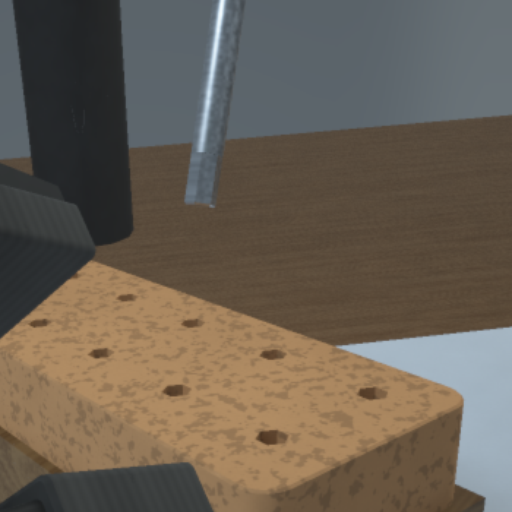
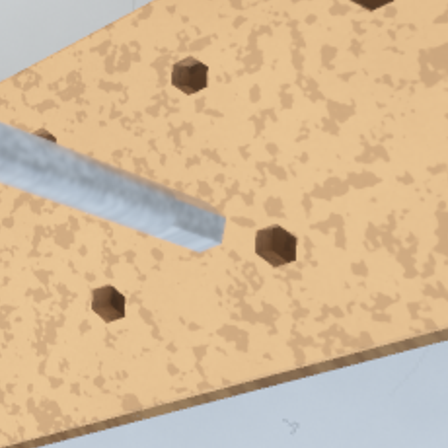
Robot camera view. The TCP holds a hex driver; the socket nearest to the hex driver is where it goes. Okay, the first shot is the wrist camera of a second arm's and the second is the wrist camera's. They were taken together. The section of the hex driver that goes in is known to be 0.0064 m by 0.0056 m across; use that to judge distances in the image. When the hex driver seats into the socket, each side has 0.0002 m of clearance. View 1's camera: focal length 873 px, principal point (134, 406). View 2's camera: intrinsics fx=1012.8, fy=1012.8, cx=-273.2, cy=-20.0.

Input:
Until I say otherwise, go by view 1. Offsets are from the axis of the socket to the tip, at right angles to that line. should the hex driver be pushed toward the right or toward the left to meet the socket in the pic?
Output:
toward the left
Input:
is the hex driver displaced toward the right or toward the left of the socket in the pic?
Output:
toward the right
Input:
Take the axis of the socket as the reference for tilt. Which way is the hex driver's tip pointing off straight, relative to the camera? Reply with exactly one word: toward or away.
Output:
toward
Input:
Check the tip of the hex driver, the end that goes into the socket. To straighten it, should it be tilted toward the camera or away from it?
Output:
Away from it
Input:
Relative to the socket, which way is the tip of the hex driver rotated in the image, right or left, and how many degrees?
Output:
Left, 11 degrees
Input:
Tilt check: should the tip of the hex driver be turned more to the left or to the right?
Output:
right
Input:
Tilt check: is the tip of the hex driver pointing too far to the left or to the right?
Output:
left
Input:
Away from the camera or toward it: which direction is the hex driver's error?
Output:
Toward the camera.
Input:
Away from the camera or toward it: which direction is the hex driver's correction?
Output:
Away from the camera.
